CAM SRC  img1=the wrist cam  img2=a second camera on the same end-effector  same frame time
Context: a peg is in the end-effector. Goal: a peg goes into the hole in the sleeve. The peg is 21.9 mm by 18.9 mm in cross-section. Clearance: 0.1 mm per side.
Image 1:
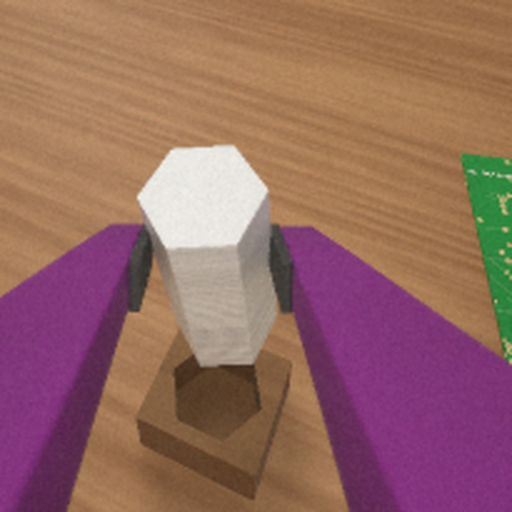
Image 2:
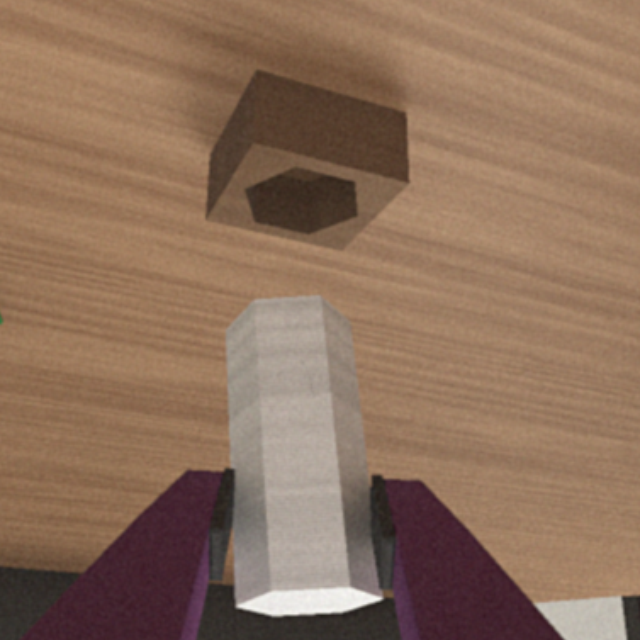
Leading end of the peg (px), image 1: [226, 318]
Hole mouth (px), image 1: [216, 388]
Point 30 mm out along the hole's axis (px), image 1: [215, 319]
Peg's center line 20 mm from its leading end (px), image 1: [217, 273]
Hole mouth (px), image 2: [302, 202]
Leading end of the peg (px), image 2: [287, 325]
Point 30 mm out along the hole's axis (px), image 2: [300, 358]
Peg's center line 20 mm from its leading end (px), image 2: [296, 431]
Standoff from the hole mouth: 22.0 mm
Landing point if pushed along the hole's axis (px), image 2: [290, 216]
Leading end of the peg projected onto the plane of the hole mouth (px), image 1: [226, 367]
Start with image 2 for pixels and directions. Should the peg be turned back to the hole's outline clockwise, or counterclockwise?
clockwise
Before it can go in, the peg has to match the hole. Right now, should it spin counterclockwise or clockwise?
clockwise
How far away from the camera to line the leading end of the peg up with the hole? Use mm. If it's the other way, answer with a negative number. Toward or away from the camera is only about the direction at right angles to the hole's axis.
-4.6
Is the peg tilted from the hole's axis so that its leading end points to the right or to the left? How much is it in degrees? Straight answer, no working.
5° left
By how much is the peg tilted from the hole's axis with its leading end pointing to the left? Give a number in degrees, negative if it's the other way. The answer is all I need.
5
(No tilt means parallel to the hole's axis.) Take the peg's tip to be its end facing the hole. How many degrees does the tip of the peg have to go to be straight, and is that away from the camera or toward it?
6°, toward the camera
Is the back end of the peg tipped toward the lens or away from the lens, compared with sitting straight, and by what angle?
Toward the lens, 6°
